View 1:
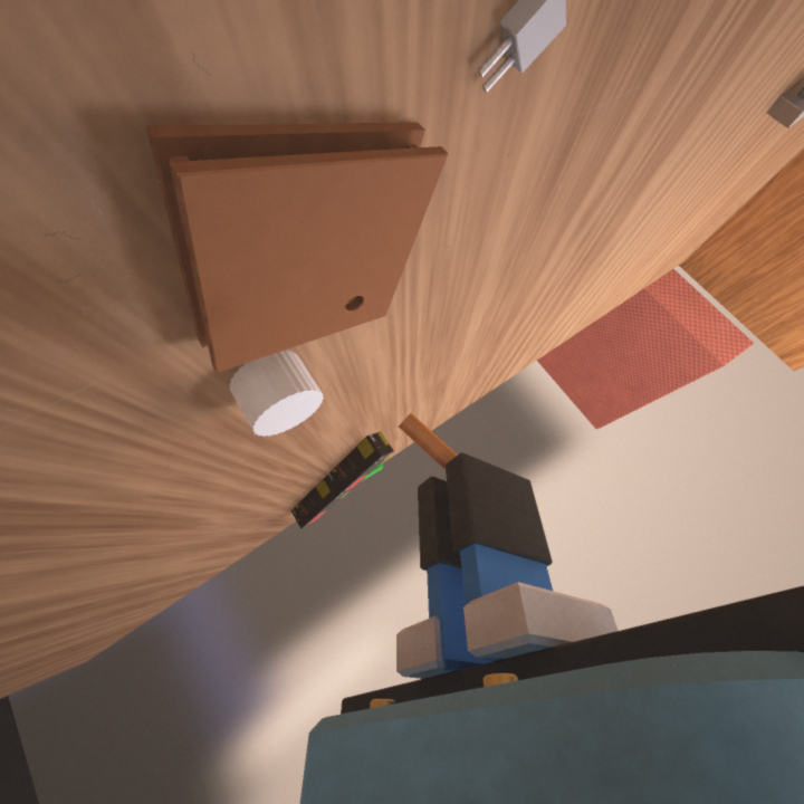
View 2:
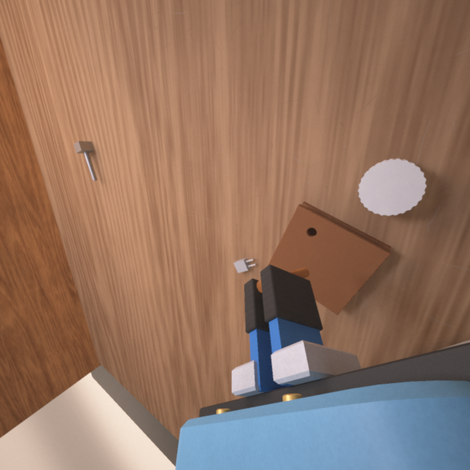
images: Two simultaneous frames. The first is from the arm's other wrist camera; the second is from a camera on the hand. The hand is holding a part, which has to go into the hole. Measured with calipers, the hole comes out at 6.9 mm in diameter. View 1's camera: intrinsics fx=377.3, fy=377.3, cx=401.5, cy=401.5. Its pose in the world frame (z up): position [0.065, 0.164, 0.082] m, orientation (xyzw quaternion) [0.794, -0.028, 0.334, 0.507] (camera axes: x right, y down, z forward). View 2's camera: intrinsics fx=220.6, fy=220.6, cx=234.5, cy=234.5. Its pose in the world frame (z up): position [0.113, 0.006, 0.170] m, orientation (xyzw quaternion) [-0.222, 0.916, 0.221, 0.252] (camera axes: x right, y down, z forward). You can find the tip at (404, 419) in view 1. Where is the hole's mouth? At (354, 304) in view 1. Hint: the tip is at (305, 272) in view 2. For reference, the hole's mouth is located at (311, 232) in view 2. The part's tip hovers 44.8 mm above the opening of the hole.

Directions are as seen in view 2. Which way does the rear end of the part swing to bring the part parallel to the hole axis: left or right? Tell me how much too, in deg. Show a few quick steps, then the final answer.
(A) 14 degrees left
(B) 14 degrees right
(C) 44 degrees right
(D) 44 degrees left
Tip at (305, 272)
30 mm back along its center line: (271, 283)
If it were straight, that would be at (284, 301)
The difference has a component of 16.1 px left
At about 2.16 px/mm, that's 16.1 / 2.16 = 7.5 mm
Its rear end leans asin(7.5 / 30) = 14° that way, so its tip points right
Final answer: B
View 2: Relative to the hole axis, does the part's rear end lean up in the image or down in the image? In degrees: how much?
11 degrees up
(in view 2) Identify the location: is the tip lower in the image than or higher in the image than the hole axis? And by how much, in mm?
8.2 mm lower
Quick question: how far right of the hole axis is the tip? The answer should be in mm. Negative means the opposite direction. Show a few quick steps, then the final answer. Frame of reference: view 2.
Tip at (305, 272), hole at (311, 232)
Gap along the axis ≈ 44.8 mm
Pushed straight in, it lands at (324, 246)
Its miss has a component of 14.7 px right
Scale that way ≈ 1.46 px/mm
Offset = 14.7 / 1.46 = 10.1 mm
Final answer: 10.1
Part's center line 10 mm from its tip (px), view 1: (430, 443)
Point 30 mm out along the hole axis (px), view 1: (404, 372)
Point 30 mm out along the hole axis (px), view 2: (297, 246)
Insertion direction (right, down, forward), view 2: [0.56, -0.29, 0.78]
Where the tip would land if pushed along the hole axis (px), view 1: (323, 304)
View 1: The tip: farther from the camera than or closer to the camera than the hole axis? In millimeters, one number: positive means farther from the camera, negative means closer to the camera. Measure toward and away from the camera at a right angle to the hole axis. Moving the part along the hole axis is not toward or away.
-10.1
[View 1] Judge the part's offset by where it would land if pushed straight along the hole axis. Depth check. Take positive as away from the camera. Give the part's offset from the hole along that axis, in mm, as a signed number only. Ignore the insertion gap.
-10.1
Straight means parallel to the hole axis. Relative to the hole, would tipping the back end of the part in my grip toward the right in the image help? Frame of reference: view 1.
No
